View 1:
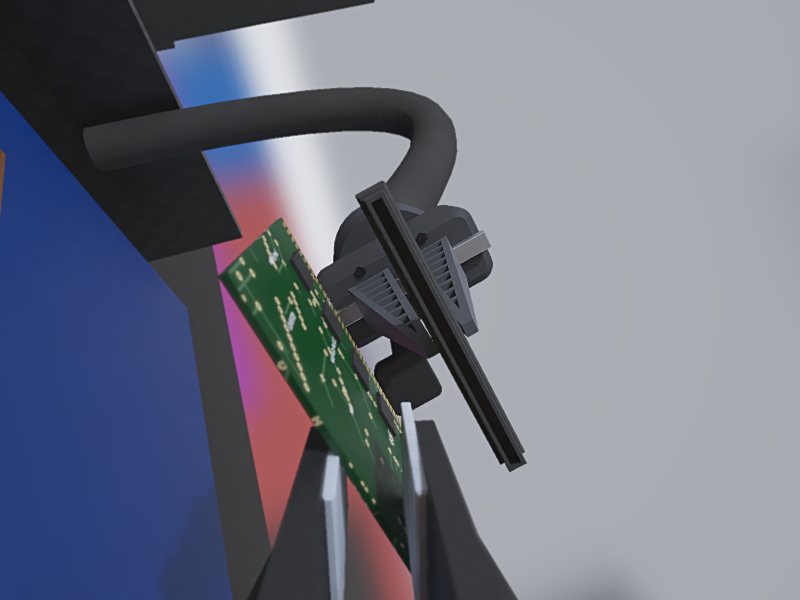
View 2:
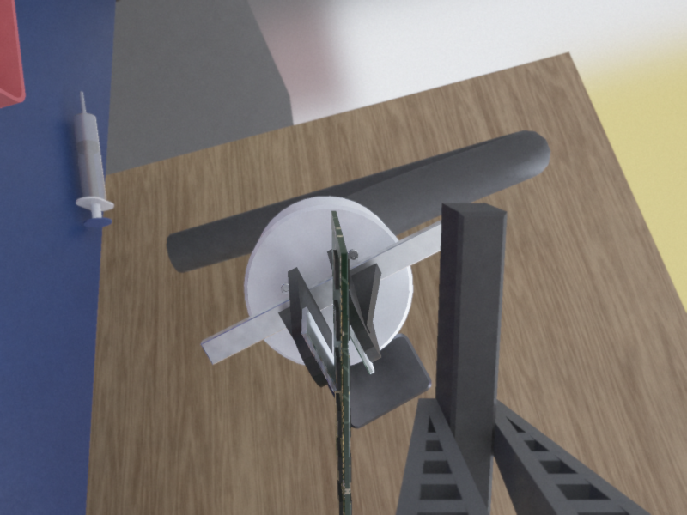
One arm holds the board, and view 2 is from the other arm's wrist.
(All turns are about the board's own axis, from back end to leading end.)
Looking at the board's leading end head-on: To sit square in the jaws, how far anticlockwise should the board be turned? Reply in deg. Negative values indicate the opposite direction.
26

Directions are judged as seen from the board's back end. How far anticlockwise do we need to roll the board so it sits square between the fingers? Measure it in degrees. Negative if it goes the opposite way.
-26

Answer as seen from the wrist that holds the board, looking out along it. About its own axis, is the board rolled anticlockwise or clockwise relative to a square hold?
Anticlockwise
